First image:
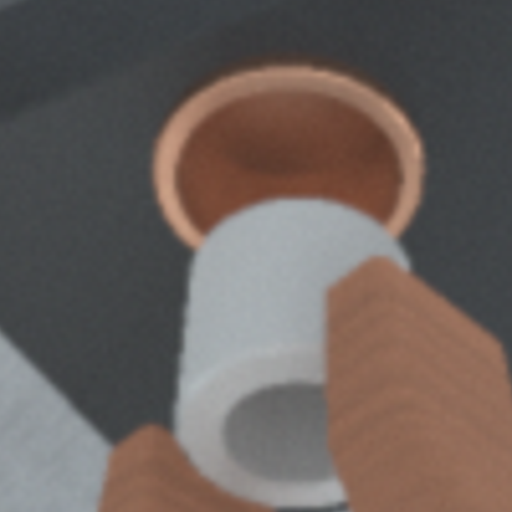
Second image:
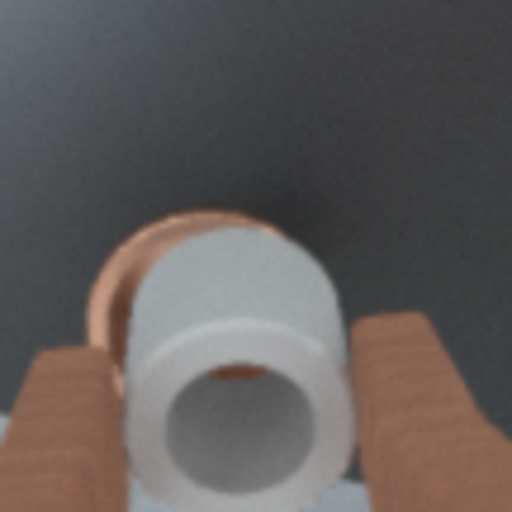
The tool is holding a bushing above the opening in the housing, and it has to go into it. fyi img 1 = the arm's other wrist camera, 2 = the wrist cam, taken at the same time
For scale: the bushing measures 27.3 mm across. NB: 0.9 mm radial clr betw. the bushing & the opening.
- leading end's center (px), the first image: (300, 285)
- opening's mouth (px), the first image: (289, 183)
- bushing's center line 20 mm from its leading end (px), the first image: (298, 403)
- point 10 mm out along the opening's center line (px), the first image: (289, 236)
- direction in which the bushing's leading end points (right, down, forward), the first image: [-0.02, -0.71, 0.71]
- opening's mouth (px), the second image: (208, 327)
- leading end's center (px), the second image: (235, 323)
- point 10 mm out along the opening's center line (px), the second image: (209, 360)
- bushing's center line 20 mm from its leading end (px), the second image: (239, 406)
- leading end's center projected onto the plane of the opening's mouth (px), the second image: (232, 287)
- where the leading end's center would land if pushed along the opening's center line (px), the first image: (300, 225)

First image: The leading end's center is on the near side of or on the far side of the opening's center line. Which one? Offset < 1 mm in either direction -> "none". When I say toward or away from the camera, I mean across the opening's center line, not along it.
far side

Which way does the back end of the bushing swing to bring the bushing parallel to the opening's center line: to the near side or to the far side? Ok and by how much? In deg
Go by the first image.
far side, 2.1 degrees

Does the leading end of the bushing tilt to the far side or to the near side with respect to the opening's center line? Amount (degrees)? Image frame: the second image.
near side, 2.2 degrees
